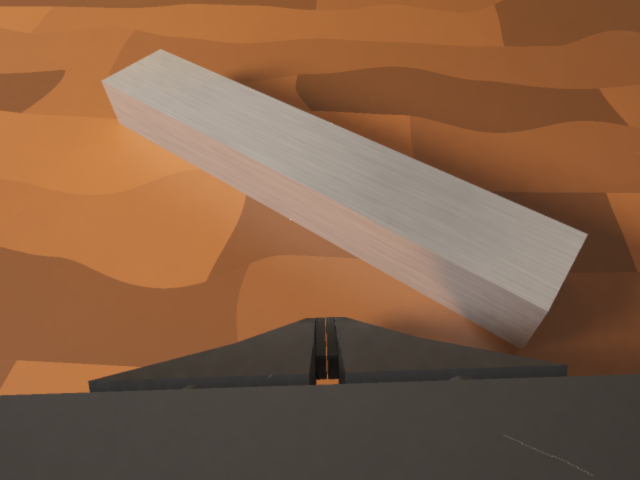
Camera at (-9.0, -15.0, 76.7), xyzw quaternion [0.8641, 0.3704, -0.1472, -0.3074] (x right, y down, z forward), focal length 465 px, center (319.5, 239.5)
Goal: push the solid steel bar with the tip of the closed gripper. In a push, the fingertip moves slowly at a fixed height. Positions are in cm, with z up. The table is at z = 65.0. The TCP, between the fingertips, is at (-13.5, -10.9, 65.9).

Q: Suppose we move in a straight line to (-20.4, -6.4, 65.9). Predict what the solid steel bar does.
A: It slides along with almost no turn.

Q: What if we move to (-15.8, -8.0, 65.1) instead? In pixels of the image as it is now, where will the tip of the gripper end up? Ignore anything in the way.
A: (342, 238)
